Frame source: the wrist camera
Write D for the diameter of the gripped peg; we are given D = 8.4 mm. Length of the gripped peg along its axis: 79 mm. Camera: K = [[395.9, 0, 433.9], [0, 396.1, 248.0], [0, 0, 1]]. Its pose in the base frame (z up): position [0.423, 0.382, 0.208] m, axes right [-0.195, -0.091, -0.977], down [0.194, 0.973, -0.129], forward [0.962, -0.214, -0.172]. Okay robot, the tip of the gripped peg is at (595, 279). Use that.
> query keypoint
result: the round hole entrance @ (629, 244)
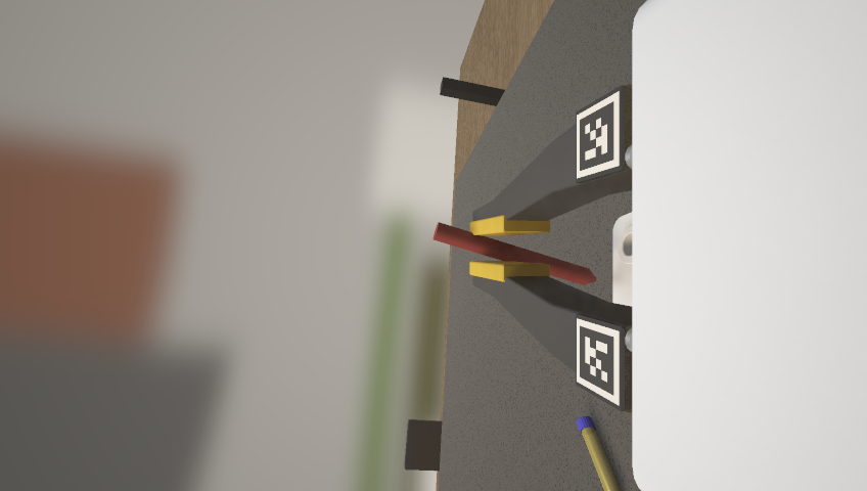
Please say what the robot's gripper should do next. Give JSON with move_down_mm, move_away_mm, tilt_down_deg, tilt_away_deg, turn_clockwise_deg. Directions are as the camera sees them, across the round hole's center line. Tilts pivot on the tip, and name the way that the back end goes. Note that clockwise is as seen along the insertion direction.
{"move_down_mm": -18.2, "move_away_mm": -11.0, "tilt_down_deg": 9, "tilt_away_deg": -4, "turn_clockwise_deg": 0}
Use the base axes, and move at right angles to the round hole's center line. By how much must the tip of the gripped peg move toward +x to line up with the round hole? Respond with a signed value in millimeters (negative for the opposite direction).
-15
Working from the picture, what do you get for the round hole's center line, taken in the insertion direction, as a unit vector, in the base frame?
[0.00, 0.00, -1.00]
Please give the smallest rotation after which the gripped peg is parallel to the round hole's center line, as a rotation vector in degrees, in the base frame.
[-10, -1, 0]
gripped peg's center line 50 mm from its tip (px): (496, 249)
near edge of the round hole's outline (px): (637, 244)
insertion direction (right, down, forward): [0.98, 0.13, 0.17]
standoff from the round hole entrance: 7 mm
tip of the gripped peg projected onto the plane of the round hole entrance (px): (608, 281)
